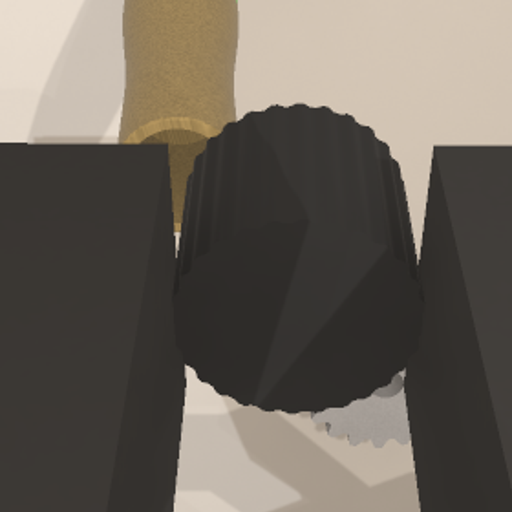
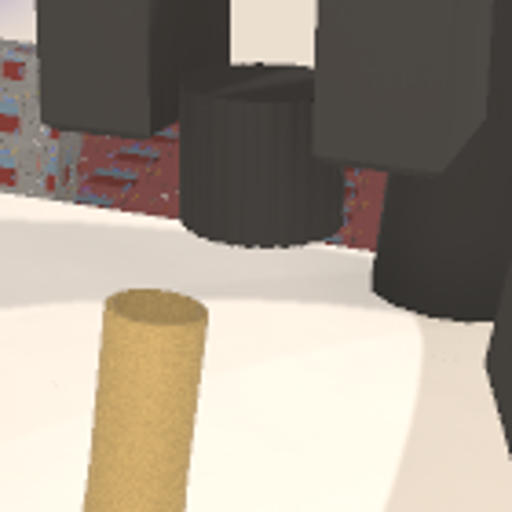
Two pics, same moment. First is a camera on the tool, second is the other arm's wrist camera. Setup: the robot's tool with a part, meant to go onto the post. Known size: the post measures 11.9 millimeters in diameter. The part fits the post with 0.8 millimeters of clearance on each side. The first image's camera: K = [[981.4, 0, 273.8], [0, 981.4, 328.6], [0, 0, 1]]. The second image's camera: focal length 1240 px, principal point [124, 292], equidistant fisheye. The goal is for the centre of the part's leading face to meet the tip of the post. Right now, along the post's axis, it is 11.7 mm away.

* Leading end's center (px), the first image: [295, 202]
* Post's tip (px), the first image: [178, 177]
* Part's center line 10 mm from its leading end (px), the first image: [296, 277]
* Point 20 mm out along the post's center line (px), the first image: [176, 296]
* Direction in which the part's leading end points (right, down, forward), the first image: [0.00, -0.66, 0.75]
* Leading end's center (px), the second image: [261, 219]
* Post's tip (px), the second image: [156, 306]
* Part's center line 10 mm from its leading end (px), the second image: [263, 130]
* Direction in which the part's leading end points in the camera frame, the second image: [0.02, 0.92, 0.39]
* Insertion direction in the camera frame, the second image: [-0.09, 0.94, 0.34]
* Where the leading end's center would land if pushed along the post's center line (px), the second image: [248, 319]
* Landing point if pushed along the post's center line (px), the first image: [283, 141]

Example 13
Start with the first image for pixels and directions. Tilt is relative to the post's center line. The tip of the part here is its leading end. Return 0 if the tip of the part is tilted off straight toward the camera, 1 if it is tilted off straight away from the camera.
0

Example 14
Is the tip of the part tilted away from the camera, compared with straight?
No

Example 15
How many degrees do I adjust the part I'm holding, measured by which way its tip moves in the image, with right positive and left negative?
-5°

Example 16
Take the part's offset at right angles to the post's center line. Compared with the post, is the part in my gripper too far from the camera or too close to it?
It's too close to the camera.

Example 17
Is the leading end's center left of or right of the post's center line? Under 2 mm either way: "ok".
Right

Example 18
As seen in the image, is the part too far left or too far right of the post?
Too far right
